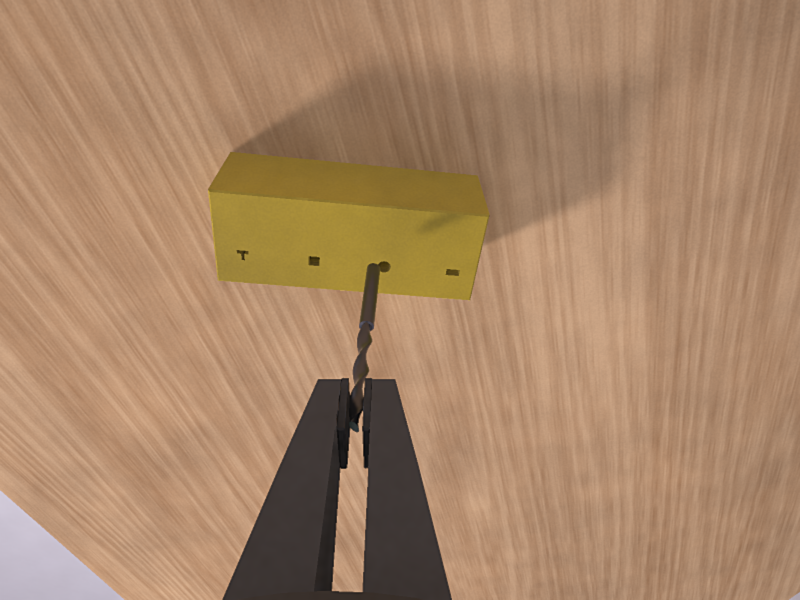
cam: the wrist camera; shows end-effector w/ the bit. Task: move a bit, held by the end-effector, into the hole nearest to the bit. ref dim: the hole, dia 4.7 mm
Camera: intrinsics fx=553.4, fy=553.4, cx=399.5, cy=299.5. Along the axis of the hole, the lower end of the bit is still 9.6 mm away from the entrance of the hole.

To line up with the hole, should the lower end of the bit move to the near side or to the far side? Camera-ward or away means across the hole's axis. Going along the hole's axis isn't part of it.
Far side
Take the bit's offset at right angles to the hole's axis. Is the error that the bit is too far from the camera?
No
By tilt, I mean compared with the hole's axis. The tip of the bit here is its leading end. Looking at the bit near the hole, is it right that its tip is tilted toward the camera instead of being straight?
Yes
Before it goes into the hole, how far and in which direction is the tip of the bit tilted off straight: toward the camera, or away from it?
4.5° toward the camera
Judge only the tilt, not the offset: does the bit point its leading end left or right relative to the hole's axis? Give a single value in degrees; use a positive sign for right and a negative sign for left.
2.9
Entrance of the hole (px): (384, 266)
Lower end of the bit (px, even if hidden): (373, 267)
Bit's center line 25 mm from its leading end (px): (367, 320)
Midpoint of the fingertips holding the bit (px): (357, 397)
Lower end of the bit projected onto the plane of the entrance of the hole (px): (374, 252)
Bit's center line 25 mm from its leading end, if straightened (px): (371, 315)
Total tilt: 5.3°
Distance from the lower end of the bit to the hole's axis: 7 mm
